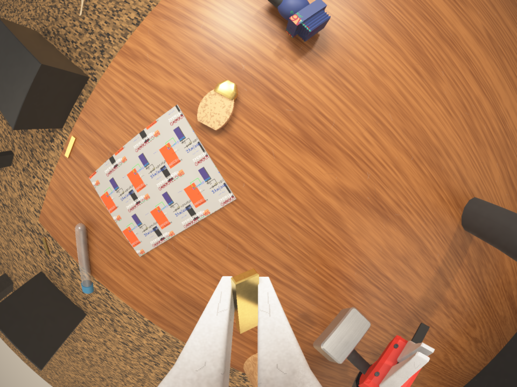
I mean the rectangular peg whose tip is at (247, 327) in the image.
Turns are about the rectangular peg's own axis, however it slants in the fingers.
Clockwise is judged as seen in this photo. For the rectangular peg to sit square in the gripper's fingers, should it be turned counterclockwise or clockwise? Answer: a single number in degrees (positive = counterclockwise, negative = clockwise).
-31

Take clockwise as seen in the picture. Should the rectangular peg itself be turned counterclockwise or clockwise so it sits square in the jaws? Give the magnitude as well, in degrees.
Clockwise, 31 degrees

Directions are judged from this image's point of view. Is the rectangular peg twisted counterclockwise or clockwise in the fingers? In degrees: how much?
Counterclockwise, 31 degrees
